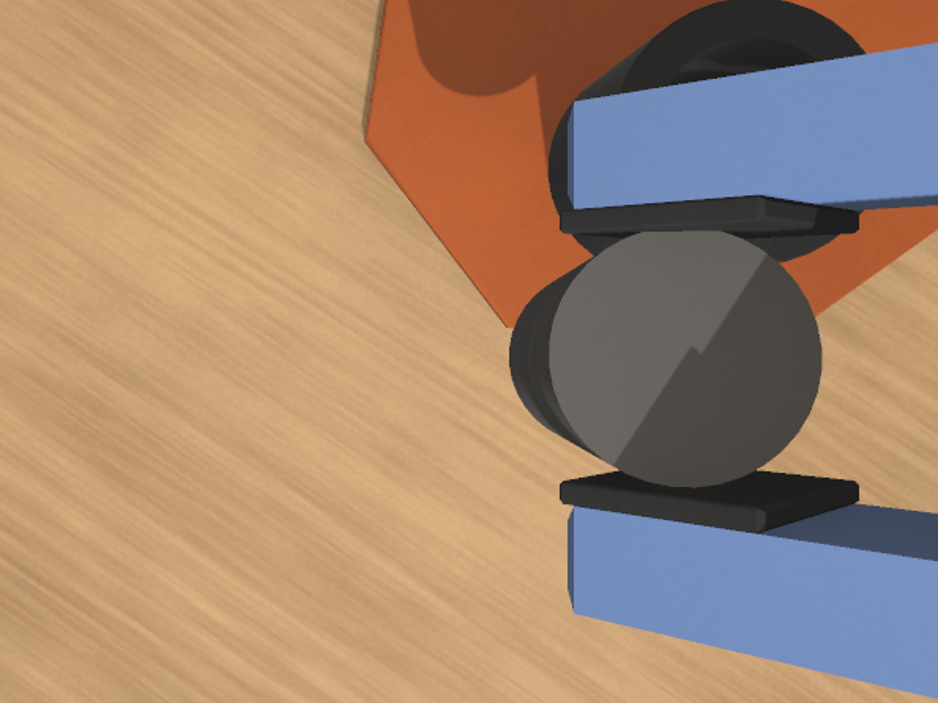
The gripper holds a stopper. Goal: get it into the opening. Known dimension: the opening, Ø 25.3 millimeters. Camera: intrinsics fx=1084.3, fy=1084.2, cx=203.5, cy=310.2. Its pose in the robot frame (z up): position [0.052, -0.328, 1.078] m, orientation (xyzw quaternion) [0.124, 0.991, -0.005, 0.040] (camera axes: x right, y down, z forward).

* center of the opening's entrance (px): (752, 131)
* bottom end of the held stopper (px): (599, 357)
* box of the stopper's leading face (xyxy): [509, 270, 690, 445]
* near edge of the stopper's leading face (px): (510, 372)
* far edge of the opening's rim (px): (848, 113)
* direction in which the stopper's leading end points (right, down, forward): [0.12, 0.05, 0.99]
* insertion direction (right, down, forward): [0.08, 0.00, 1.00]
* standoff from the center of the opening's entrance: 6.0 mm
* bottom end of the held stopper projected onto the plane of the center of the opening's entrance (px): (586, 355)

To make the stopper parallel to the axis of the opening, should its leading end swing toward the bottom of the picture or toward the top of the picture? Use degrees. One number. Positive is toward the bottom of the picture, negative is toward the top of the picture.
-3

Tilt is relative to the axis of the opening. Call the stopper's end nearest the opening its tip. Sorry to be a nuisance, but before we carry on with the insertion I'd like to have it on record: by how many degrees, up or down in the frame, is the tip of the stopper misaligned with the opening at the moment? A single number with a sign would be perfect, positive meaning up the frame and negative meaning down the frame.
-3°

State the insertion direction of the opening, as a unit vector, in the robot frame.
[0.00, 0.00, -1.00]

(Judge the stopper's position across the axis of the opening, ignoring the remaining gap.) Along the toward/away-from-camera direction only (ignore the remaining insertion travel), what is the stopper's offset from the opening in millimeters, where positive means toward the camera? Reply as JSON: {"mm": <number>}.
{"mm": 26.7}

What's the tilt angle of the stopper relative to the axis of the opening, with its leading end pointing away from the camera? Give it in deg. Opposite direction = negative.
+2

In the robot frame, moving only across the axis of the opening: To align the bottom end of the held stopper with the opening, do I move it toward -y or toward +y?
-y

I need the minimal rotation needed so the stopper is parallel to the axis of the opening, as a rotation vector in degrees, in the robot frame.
[-3, -1, 0]

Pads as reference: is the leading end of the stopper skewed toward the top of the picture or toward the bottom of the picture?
down
